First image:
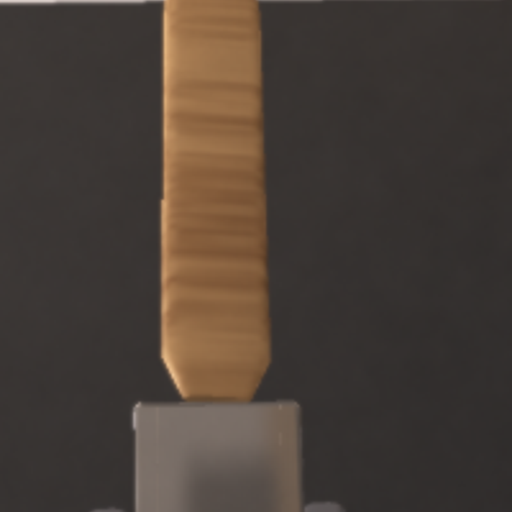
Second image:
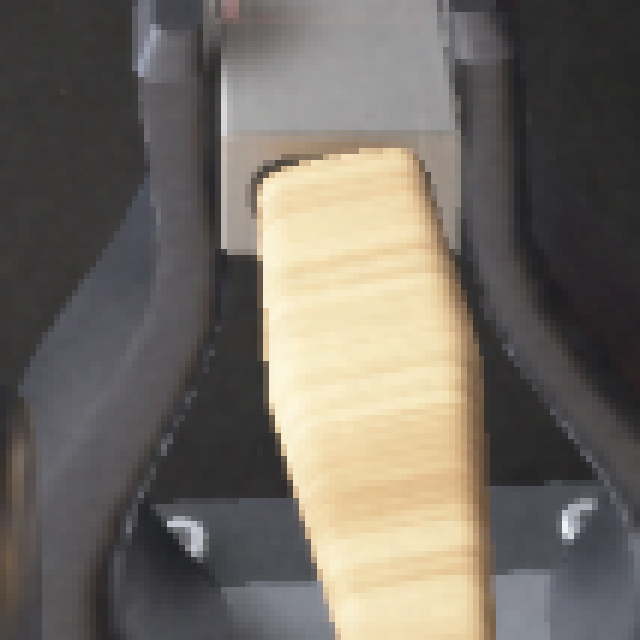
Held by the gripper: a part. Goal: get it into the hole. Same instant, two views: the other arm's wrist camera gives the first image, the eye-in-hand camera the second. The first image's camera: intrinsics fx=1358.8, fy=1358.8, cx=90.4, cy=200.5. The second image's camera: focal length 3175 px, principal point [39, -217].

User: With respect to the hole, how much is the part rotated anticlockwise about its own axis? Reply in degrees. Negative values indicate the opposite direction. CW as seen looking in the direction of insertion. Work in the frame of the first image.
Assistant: 11
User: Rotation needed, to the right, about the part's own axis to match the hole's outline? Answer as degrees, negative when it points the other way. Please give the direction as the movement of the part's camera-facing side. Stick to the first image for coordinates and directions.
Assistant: -11
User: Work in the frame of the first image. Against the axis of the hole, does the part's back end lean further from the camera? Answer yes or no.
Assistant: Yes
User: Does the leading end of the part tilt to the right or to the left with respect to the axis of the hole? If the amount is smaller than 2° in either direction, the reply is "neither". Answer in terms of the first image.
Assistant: neither
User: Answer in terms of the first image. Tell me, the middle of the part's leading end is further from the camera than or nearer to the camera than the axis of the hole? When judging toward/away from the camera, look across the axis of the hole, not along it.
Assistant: Further
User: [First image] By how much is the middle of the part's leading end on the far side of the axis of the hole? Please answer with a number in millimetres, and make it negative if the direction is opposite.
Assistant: 1.7
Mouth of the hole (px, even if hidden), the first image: [217, 405]
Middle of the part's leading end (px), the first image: [217, 400]
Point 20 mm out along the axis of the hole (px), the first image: [212, 190]
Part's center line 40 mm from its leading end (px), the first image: [212, 28]
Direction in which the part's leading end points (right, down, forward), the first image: [-0.03, 0.90, -0.43]
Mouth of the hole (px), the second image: [341, 196]
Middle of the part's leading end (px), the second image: [340, 175]
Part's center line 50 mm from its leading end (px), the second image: [385, 441]
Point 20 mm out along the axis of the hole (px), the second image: [354, 356]
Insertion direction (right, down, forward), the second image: [0.06, -0.31, 0.95]
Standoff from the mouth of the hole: 0.7 mm
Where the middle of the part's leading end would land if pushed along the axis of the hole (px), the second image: [340, 170]
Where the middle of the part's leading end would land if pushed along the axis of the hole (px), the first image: [217, 407]
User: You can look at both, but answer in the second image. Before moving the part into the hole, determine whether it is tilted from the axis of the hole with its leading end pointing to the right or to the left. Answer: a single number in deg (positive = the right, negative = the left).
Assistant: -1
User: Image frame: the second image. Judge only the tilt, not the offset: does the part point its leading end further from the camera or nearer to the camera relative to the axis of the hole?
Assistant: Further
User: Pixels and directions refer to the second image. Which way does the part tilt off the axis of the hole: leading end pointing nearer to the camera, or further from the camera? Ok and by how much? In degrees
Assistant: Further, 12°
